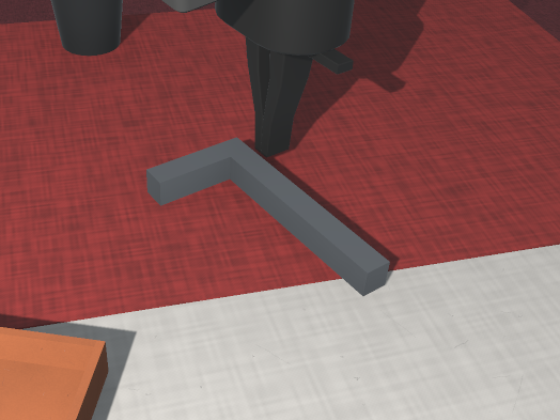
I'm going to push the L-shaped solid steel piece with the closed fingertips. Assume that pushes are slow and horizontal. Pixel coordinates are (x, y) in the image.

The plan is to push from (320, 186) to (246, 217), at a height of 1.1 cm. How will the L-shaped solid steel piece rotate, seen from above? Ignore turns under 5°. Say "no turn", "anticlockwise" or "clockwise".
clockwise
